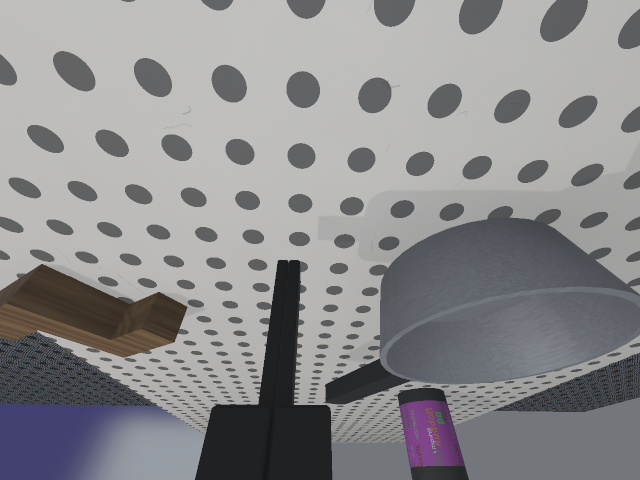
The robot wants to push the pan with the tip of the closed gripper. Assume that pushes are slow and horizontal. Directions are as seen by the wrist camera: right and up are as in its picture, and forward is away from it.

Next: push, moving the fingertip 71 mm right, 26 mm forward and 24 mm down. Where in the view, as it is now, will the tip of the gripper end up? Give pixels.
(425, 309)

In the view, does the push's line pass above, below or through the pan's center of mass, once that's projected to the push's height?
Through it

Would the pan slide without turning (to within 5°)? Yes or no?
Yes

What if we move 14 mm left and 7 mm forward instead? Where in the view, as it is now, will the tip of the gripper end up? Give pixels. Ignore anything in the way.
(261, 268)

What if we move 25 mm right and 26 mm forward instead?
(340, 264)

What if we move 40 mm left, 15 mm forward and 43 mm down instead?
(213, 351)
